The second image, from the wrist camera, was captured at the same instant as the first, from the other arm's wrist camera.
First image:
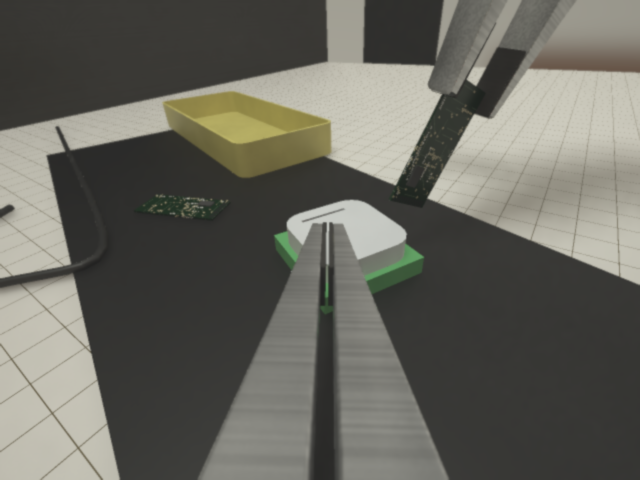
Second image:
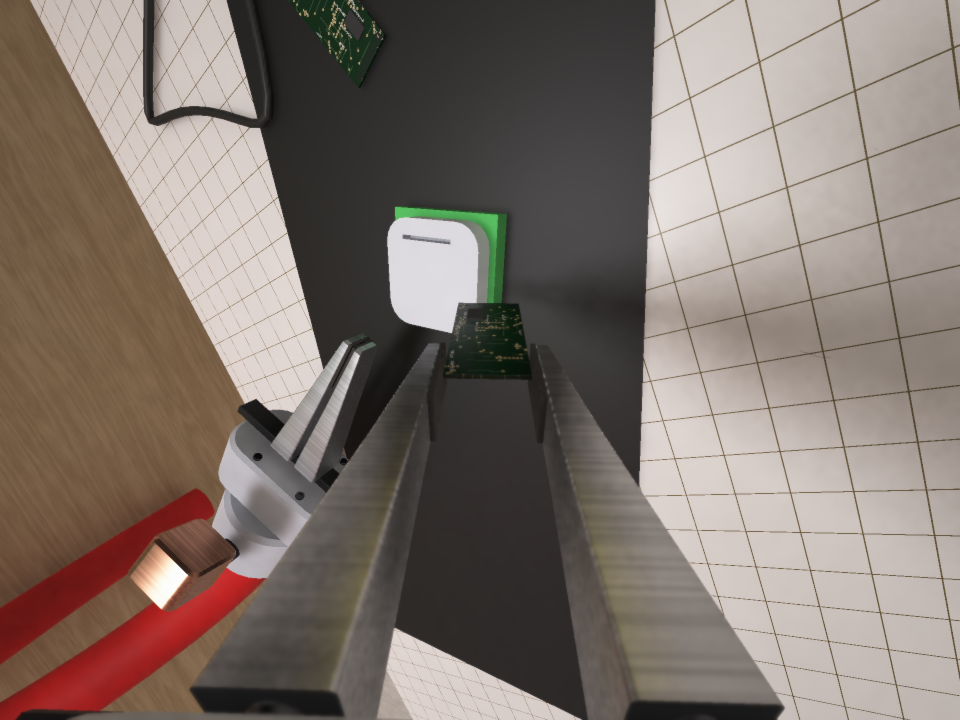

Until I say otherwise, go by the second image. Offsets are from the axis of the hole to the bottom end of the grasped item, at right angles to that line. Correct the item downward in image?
No

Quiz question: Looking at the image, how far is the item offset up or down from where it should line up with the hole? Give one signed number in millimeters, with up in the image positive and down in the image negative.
-36 mm

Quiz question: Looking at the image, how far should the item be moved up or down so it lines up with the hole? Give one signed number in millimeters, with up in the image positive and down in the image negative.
+36 mm

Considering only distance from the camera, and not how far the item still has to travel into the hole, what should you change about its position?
Move it farther from the camera

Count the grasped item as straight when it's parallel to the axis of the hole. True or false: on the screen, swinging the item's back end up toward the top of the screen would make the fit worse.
False

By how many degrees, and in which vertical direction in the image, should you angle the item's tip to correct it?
13° down

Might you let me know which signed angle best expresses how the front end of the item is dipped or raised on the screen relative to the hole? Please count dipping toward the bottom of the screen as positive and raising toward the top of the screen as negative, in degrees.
-13°

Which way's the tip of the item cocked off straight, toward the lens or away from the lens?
Away
